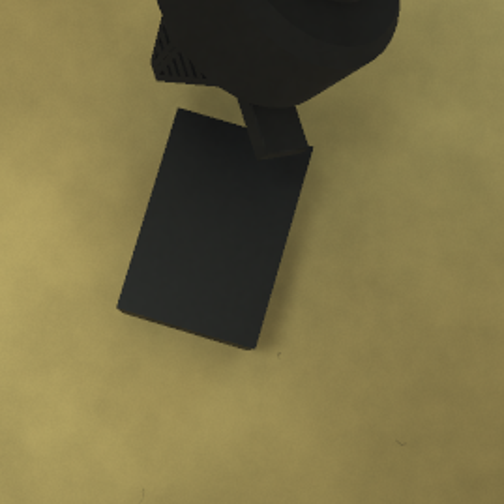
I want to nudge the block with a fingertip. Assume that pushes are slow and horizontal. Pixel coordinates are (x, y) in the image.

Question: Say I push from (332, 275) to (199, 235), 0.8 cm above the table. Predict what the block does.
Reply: It slides along with almost no turn.
